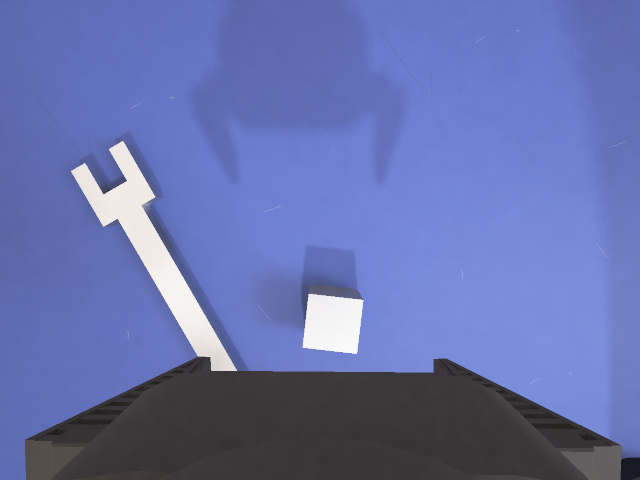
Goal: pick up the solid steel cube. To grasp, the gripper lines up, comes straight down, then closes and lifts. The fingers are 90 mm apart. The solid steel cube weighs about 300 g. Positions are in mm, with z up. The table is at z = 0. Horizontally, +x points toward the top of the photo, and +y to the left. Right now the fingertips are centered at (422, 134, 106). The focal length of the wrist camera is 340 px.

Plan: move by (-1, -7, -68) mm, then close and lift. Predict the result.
The fingers miss it, and close on air.

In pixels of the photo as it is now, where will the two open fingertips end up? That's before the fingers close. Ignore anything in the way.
(259, 321) and (408, 322)

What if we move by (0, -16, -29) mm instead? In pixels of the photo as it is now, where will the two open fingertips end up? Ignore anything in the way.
(263, 341) and (446, 342)

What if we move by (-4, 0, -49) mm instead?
(240, 336) and (404, 337)

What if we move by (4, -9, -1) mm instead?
(233, 354) and (454, 356)

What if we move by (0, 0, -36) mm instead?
(234, 336) and (409, 337)

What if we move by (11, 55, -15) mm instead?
(99, 326) and (298, 328)

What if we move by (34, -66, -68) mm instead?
(356, 263) and (506, 264)

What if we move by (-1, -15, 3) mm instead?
(244, 371) and (472, 373)

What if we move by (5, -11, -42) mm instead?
(257, 323) and (427, 324)
